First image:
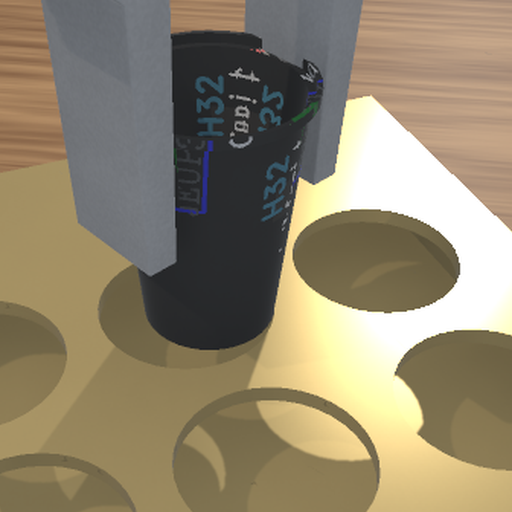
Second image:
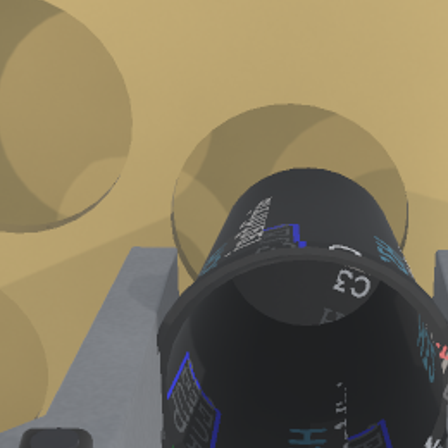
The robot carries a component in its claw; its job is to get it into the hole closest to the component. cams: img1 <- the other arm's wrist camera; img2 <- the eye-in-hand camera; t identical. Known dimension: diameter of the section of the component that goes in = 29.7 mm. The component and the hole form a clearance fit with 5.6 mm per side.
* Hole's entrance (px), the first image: (186, 306)
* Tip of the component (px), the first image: (209, 305)
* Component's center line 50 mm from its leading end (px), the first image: (210, 97)
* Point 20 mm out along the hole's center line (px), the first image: (184, 235)
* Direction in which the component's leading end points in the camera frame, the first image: [0.00, 0.65, 0.76]
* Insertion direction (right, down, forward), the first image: [0.00, 0.65, 0.76]
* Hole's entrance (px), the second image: (289, 220)
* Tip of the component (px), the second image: (306, 250)
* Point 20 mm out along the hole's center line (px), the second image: (287, 263)
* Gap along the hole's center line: 1.7 mm
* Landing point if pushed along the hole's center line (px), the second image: (306, 246)
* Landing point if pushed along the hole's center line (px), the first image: (209, 311)
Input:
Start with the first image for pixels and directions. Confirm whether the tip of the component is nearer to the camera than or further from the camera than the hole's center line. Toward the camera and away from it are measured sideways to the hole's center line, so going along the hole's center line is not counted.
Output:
Nearer
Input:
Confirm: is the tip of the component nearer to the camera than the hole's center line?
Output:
Yes
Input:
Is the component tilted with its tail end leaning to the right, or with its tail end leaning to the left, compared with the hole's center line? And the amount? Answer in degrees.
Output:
0 degrees
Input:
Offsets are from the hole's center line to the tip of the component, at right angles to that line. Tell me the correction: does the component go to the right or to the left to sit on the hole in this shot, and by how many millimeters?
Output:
To the left, 5.4 millimeters
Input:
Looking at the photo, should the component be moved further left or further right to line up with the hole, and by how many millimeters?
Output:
Further left, 5.4 mm
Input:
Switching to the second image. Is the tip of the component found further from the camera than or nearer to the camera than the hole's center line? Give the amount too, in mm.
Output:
Further, 4.8 mm
